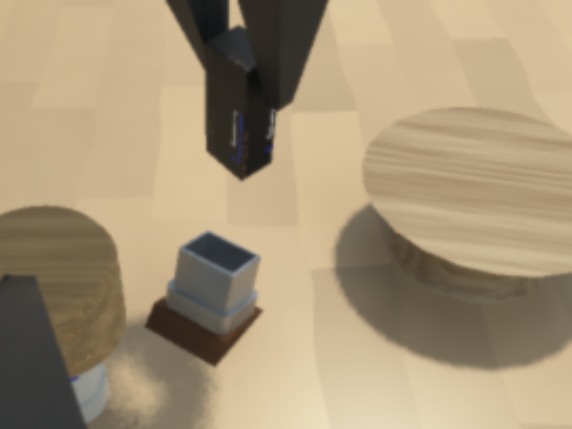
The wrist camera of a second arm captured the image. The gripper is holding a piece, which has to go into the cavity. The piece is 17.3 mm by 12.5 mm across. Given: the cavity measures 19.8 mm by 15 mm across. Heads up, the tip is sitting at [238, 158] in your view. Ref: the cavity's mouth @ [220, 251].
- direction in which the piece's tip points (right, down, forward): [0.01, 0.55, 0.83]
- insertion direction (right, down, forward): [-0.15, 0.79, 0.59]
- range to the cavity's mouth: 23.2 cm
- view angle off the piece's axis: 46 degrees
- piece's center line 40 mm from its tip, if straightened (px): [263, 27]
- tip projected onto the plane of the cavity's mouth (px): [222, 238]
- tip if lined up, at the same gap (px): [236, 169]
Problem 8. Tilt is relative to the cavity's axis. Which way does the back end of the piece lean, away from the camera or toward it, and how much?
Toward the camera, 21 degrees.
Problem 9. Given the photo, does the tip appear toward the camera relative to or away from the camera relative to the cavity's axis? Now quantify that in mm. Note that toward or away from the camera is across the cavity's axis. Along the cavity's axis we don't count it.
away, 9 mm
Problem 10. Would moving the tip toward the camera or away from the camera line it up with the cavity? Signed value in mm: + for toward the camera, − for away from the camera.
9
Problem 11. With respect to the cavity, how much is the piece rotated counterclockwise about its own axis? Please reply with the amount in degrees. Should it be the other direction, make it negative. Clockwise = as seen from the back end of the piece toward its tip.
-15
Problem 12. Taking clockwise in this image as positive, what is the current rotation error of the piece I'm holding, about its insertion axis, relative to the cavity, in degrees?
+15°
